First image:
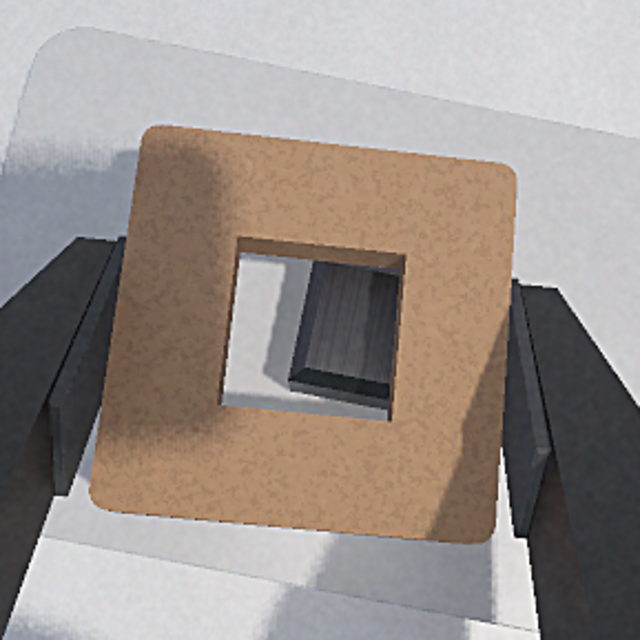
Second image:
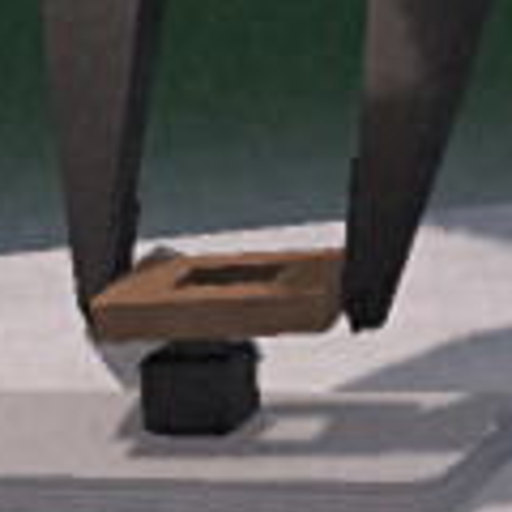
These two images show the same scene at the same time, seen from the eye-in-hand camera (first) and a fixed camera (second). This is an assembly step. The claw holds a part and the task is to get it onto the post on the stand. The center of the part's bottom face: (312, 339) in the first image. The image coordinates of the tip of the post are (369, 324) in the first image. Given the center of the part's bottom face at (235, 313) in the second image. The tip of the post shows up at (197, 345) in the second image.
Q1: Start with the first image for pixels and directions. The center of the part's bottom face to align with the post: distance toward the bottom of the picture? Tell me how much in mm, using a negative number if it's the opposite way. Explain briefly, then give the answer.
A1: Leading end at (312, 339), post at (369, 324)
Gap along the axis ≈ 5.7 mm
Pushed straight on, it lands at (312, 346)
Its miss has a component of 22.3 px toward the bottom of the picture
Scale that way ≈ 7.19 px/mm
Offset = 22.3 / 7.19 = 3.1 mm
=> -3.1

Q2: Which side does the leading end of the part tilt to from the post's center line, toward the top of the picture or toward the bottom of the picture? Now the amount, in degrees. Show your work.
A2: Leading end at (312, 339)
10 mm back along its center line: (314, 324)
If it were straight, that would be at (312, 326)
The difference has a component of 2.1 px toward the top of the picture
At about 8.03 px/mm, that's 2.1 / 8.03 = 0.3 mm
Its top leans asin(0.3 / 10) = 2° that way, so its leading end points toward the bottom of the picture
=> Down, 2°

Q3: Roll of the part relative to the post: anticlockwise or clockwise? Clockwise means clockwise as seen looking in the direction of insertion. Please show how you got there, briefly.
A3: Across its leading end, its midline runs from (125, 320) to (495, 358)
Matched to the post, that would run from (129, 302) to (493, 376)
So it's rolled about 6° anticlockwise
=> Anticlockwise
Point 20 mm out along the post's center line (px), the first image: (377, 295)
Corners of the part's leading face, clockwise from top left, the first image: (151, 144), (507, 184), (483, 546), (97, 510)
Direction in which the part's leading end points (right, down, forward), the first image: [-0.09, 0.23, 0.97]
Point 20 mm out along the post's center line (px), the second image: (191, 248)
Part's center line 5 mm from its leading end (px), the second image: (232, 289)
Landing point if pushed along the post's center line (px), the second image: (236, 341)
